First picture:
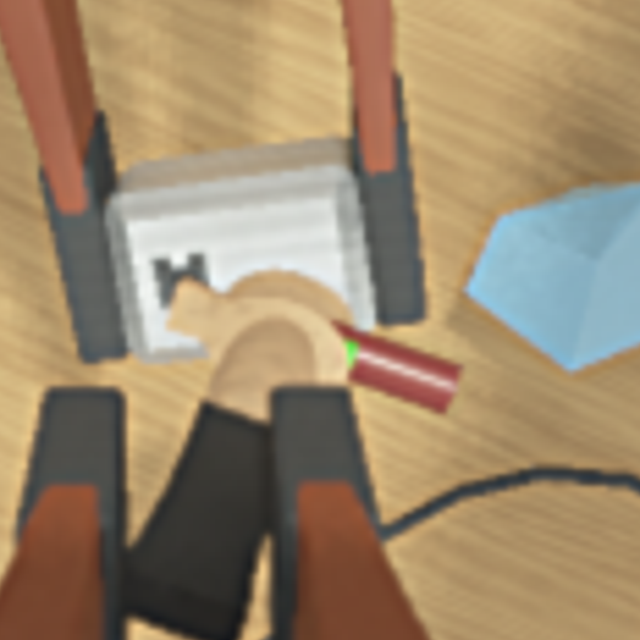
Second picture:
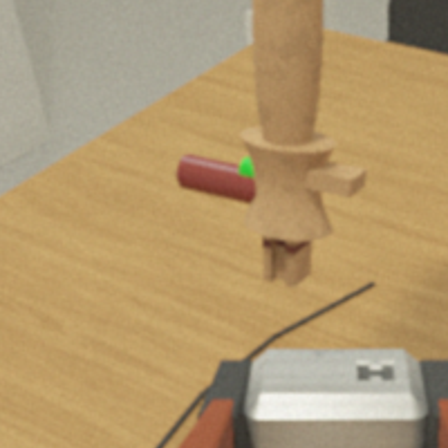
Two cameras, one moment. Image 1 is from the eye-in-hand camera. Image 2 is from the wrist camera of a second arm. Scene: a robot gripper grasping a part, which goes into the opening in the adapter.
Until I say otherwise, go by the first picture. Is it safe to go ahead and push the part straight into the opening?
No. Swing the part's tail end 3.6° right and 3.7° to the far side, pivoting on its tip. Twist it 26.5° counterclockwise, as seen from its tail end. Shift the part 0.0111 m left and 0.0053 m to the far side. Then guide it straight in.
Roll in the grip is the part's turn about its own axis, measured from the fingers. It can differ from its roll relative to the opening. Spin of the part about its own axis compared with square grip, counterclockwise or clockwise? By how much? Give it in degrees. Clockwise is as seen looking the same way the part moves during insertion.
Unclear from this view: probably between 28.0° clockwise and 1.0° counterclockwise. I'd look again from closer, or from another side.
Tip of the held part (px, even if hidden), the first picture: (296, 301)
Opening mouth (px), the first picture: (181, 281)
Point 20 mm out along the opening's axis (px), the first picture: (161, 345)
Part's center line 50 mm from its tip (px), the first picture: (232, 466)
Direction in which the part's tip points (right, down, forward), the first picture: [0.12, -0.30, 0.95]
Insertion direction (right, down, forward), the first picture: [0.07, -0.38, 0.92]
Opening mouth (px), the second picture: (376, 371)
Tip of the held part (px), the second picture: (287, 277)
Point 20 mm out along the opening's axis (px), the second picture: (379, 237)
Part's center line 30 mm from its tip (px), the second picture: (288, 37)
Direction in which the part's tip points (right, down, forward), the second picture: [-0.04, 0.83, 0.56]
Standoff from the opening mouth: 0.0148 m
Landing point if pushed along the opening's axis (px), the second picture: (290, 374)
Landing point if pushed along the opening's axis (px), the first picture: (302, 256)
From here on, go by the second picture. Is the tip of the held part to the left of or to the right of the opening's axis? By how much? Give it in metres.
Left, 0.0122 m
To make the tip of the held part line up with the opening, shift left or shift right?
Right
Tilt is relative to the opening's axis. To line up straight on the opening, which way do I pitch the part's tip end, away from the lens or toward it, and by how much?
Toward the lens, 4.7°
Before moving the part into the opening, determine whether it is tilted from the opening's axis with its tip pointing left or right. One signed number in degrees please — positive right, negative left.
-2.1
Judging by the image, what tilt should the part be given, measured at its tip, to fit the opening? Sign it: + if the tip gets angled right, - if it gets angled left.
2.1°
